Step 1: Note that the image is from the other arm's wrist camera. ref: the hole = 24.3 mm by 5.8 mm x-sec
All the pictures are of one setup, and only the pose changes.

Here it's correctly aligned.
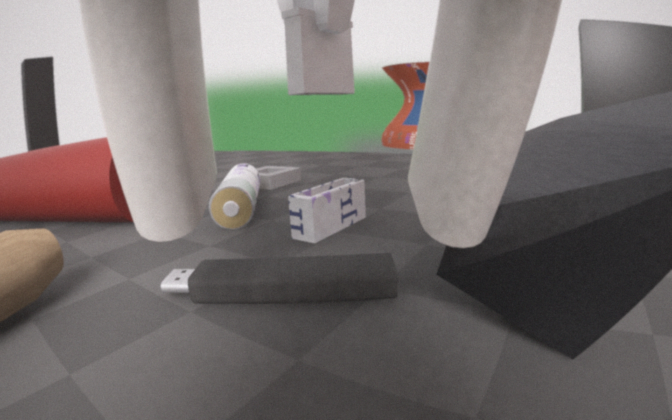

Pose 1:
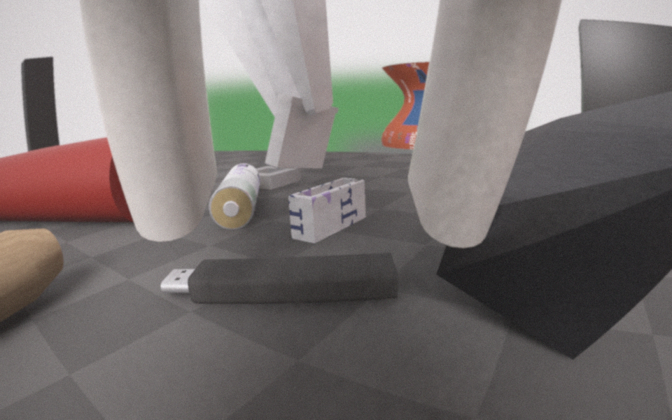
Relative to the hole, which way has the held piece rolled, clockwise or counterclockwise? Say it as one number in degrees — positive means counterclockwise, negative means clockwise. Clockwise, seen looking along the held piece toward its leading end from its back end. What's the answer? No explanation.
0
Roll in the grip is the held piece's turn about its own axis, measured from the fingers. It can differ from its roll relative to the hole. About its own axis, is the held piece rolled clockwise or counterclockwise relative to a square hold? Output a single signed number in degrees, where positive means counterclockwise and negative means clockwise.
4
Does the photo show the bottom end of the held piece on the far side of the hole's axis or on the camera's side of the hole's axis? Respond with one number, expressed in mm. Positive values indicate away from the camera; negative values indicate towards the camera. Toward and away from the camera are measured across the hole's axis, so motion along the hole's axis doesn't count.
19.6
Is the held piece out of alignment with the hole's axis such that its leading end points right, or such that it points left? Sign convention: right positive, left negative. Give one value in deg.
-17
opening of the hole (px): x=329, y=186

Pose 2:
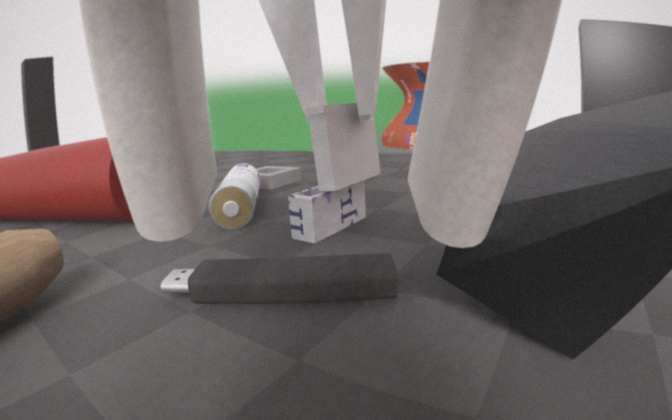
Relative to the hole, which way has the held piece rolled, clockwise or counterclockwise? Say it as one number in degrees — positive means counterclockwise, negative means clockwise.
-2
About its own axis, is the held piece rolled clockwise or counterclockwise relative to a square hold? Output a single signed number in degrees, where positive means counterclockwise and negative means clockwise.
-26
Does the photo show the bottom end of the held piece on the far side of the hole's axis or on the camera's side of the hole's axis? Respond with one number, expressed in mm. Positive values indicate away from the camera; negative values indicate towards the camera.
0.1
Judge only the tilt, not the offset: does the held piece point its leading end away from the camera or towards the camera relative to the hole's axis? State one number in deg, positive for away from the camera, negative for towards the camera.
-2
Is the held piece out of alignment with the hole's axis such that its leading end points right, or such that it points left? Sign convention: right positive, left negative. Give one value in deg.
5
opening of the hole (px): x=329, y=186

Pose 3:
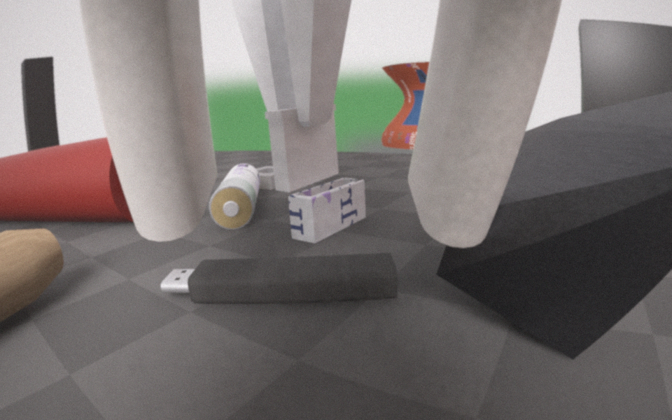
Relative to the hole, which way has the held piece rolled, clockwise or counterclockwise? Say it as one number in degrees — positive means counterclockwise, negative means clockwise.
0
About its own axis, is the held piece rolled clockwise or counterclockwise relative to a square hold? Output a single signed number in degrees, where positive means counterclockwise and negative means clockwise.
0
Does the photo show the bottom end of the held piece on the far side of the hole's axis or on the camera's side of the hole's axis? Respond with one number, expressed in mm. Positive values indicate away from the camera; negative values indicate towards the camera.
5.4
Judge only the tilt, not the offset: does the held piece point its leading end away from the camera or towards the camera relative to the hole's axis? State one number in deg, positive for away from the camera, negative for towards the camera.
2
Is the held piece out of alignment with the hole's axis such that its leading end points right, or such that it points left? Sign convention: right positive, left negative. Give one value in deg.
1
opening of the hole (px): x=329, y=186

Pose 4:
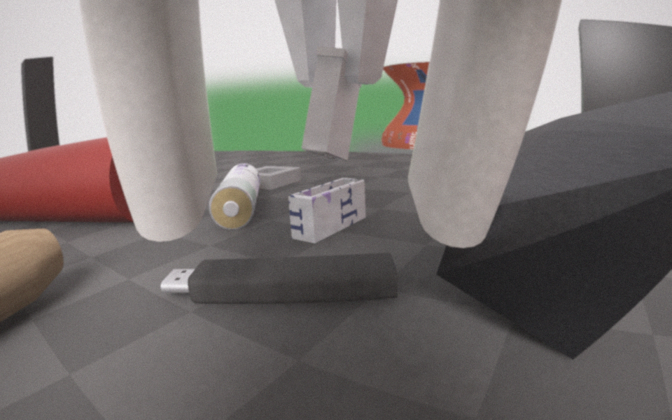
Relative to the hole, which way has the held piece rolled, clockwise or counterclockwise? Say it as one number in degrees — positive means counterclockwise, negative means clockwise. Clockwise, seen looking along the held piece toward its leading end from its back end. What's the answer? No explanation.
22
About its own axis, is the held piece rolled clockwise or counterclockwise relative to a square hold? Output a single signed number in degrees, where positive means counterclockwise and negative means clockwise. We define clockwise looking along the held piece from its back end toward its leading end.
22
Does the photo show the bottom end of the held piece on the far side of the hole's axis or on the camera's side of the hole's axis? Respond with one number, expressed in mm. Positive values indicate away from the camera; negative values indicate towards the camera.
-18.1
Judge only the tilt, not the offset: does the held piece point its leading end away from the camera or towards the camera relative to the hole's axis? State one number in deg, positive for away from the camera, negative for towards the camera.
-10
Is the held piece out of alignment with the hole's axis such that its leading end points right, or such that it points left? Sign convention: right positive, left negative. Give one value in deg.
-13
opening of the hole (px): x=329, y=186

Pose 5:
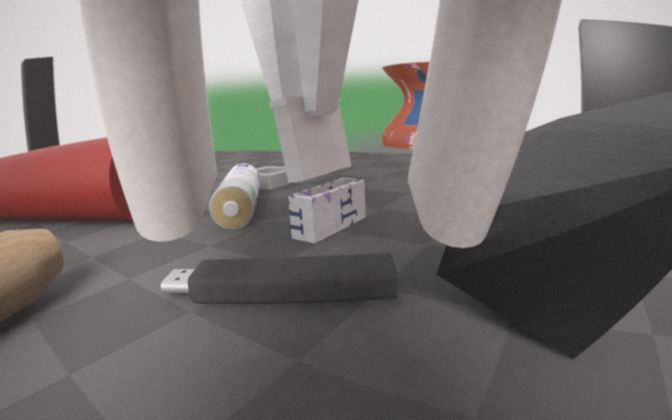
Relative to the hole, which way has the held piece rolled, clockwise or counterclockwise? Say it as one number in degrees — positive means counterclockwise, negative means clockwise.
1
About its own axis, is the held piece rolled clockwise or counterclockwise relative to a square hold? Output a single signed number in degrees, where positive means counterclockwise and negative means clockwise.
0
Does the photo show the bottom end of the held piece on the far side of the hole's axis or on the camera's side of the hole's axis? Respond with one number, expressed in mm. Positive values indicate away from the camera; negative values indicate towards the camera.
1.1
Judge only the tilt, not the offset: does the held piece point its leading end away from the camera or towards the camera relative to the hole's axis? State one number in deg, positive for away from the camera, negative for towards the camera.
-5
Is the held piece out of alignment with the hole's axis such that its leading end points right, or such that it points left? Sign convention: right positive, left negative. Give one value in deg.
8
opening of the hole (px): x=329, y=186

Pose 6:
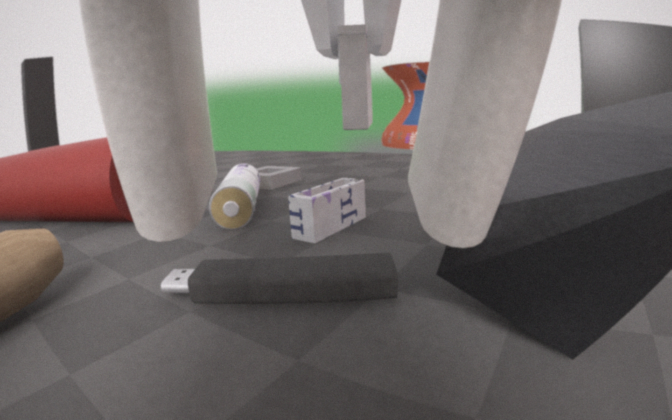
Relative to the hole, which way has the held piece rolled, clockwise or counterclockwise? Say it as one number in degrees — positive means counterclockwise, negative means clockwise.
27
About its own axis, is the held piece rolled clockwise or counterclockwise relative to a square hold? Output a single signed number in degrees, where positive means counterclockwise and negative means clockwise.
12
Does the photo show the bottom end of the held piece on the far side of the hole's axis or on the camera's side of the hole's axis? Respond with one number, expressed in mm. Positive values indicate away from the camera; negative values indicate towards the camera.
-14.6
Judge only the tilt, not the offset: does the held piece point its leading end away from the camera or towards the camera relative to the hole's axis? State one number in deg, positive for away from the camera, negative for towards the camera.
1
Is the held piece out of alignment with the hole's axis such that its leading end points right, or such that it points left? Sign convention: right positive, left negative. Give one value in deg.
-1
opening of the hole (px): x=329, y=186

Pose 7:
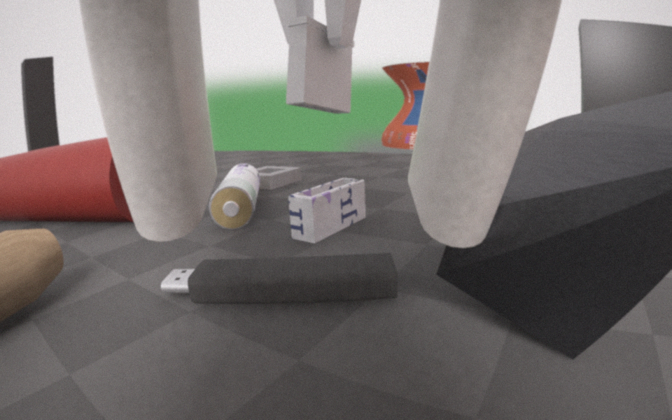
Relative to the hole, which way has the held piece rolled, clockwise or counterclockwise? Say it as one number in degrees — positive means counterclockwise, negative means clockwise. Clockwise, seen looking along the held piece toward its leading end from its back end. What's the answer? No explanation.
4
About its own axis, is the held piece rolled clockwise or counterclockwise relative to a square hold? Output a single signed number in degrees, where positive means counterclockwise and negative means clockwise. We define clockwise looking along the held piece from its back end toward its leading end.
-11
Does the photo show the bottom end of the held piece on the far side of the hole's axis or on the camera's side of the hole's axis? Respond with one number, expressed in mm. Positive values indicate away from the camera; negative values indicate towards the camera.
-2.9
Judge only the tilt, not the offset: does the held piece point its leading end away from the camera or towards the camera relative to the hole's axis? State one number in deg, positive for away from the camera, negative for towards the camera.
-7
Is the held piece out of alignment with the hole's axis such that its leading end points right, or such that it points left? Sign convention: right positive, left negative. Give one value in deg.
-5
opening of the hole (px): x=329, y=186
